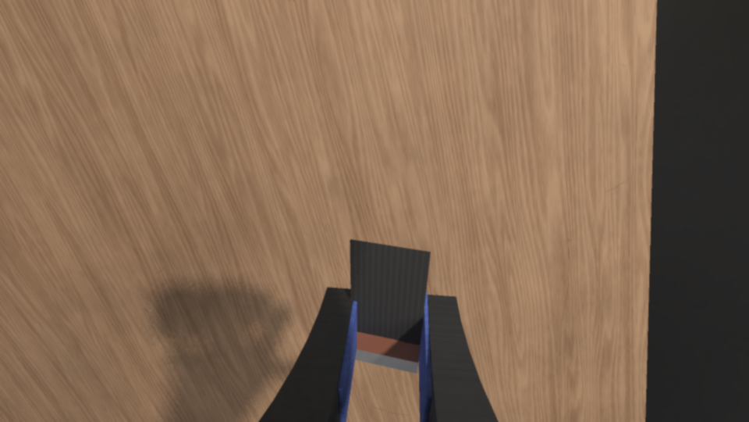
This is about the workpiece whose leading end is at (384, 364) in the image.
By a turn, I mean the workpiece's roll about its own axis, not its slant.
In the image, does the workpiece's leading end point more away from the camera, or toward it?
Away
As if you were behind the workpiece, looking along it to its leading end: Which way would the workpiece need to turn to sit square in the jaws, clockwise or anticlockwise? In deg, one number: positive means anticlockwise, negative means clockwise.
9
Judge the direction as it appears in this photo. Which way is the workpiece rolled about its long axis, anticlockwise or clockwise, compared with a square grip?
Clockwise
